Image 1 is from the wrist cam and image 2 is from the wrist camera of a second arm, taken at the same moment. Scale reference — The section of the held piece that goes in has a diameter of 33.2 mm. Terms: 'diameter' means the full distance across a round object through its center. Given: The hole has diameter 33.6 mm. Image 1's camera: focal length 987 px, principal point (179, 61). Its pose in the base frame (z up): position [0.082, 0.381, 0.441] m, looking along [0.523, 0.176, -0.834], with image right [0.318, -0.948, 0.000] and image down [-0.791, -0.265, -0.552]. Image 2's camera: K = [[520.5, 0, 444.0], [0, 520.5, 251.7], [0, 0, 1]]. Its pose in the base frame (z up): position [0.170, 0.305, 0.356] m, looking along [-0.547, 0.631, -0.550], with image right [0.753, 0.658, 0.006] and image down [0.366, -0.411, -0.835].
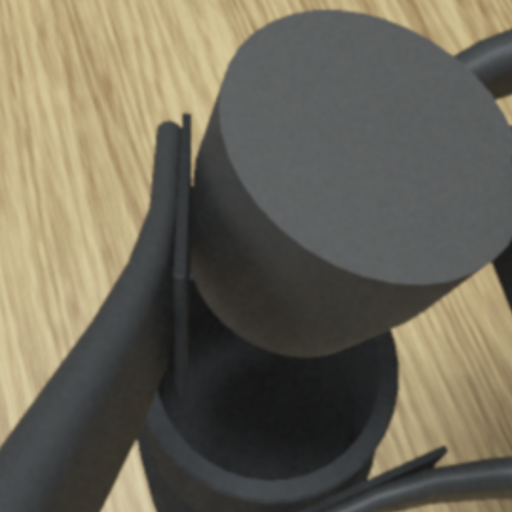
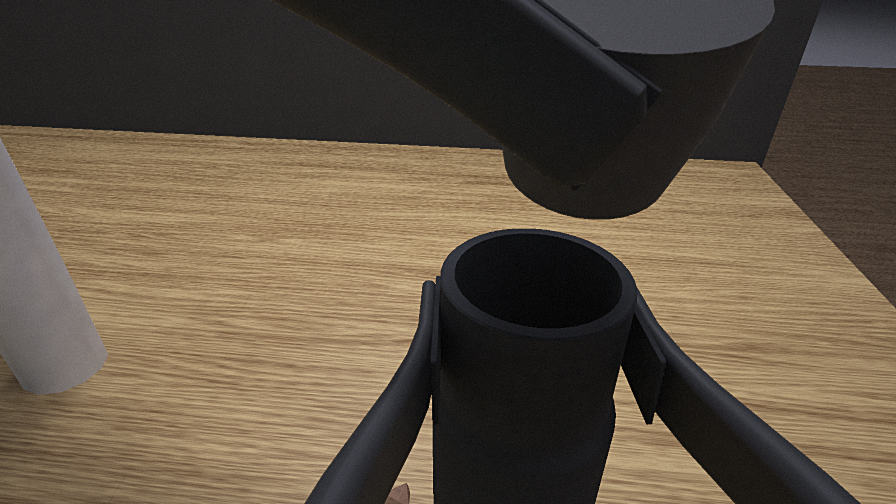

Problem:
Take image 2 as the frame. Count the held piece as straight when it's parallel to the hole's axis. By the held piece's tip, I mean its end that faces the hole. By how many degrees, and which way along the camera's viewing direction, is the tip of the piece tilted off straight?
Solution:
16.1° away from the camera
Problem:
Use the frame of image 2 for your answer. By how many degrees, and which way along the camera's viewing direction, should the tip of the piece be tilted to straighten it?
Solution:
16.1° toward the camera
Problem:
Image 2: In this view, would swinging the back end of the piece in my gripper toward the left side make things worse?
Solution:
No
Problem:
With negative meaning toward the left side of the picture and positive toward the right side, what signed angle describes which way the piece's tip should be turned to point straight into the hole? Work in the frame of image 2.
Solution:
+3.3°
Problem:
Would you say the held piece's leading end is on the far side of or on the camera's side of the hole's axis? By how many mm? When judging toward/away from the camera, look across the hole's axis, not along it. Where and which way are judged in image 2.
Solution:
Camera's side, 2.6 mm
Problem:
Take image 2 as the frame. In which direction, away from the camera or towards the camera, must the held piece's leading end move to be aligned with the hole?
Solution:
Away
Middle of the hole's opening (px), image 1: (266, 359)
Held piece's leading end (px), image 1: (287, 255)
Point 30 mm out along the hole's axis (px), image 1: (279, 289)
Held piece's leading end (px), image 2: (584, 163)
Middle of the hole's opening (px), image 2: (536, 274)
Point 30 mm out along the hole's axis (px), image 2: (553, 131)
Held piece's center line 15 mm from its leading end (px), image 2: (603, 84)
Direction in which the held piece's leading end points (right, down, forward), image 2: [0.01, 0.66, 0.75]
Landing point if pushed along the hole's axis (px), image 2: (565, 285)
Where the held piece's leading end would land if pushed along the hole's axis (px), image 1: (275, 319)
